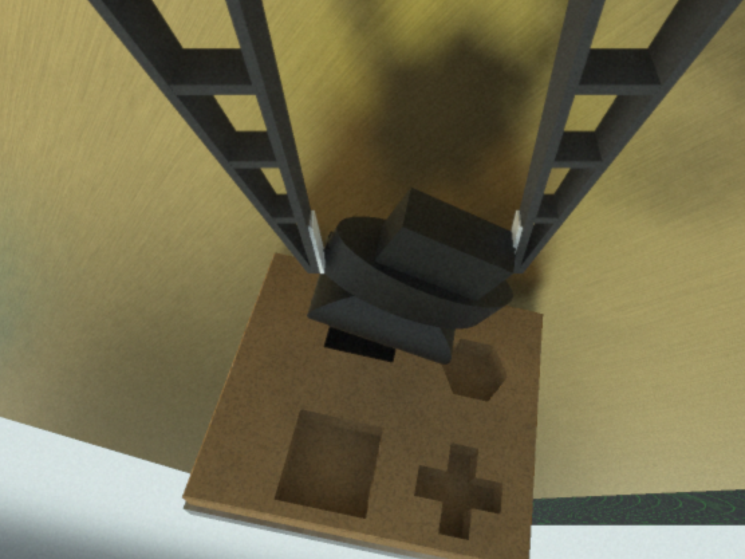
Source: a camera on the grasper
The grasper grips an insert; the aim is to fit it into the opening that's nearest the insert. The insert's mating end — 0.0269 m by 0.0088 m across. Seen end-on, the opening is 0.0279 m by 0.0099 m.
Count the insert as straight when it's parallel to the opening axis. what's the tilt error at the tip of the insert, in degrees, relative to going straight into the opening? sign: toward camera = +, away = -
-1.6°
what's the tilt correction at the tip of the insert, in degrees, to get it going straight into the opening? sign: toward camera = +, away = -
+1.6°
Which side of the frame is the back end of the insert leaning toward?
Right
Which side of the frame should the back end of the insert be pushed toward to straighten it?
Left
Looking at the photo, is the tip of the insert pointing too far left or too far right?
It's pointing too far left.
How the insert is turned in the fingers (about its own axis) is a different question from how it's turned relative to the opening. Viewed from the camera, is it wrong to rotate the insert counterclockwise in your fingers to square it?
No
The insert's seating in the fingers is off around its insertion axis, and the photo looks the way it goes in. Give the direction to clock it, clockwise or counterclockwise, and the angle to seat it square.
counterclockwise, 10.3°
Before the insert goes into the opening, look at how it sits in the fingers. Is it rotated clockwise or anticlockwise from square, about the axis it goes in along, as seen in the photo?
It's rotated clockwise from square.
